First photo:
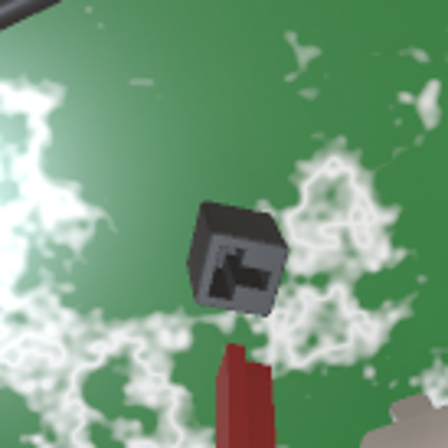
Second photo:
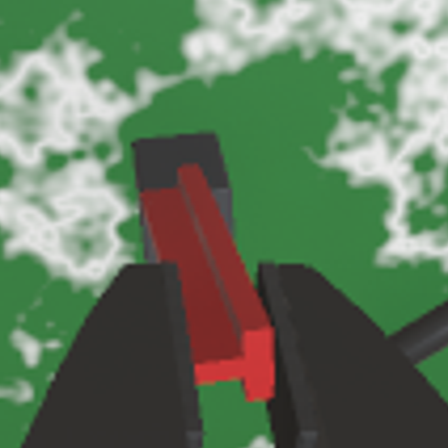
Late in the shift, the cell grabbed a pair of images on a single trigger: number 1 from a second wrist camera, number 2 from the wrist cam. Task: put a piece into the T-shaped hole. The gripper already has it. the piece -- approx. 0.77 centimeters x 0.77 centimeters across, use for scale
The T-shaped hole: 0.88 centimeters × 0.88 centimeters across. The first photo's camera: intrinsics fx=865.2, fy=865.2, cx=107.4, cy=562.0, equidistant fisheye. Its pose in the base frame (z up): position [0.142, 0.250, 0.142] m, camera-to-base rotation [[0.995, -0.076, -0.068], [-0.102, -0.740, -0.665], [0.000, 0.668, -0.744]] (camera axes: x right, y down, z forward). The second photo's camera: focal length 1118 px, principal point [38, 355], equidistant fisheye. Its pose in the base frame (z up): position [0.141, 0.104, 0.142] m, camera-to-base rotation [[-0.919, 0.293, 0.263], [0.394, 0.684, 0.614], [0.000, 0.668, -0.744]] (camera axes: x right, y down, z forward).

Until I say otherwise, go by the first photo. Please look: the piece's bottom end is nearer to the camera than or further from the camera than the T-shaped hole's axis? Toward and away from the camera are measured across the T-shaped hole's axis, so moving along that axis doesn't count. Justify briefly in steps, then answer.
The first photo: leading end at [245, 365], T-shaped hole at [241, 276]
The second photo: leading end at [170, 196], T-shaped hole at [188, 231]
Let g be the gap along the axis, d the offset away from the first photo's camera, and s the offset to the right in the first photo
s ≈ -3.6 mm
In the first photo it looks 13.5 mm out along the axis: 0.41 g + 0.91 d + 0.03 s = 13.5
In the second photo it looks -4.9 mm out along the axis: 0.59 g - 0.74 d + 0.33 s = -4.9
Solving: g = 8.0 mm, d = 11.4 mm
Final answer: Further

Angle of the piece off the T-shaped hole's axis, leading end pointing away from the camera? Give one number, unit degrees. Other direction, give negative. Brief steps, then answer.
If it were straight, the piece would be seen about 30° from end-on
It's seen about 39° from end-on
Its rear end leans 39 - 30 = 9° further from the camera, so its leading end points nearer to the camera
Final answer: -9

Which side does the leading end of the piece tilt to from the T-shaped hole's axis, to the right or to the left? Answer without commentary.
Right
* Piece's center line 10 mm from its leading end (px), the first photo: [247, 408]
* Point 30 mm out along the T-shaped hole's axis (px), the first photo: [272, 368]
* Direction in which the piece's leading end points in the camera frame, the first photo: [0.09, -0.79, 0.60]
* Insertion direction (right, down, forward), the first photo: [0.00, -0.67, 0.74]
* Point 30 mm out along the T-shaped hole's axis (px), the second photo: [214, 378]
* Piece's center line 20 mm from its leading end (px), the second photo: [195, 262]
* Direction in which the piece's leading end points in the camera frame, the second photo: [-0.03, -0.50, 0.86]
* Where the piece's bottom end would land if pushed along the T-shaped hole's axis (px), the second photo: [165, 163]
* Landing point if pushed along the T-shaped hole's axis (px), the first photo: [239, 342]

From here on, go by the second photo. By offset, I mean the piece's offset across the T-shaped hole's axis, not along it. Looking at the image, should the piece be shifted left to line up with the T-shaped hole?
No

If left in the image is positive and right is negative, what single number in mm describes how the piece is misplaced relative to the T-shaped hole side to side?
+1.5 mm
